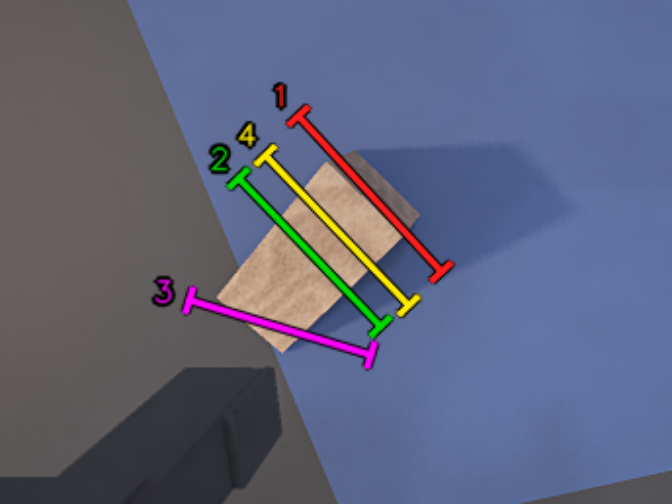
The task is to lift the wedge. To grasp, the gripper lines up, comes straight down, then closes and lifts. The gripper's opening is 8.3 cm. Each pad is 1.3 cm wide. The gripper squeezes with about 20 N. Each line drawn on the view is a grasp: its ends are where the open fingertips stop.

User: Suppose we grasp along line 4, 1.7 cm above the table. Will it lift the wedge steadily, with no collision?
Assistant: Yes.
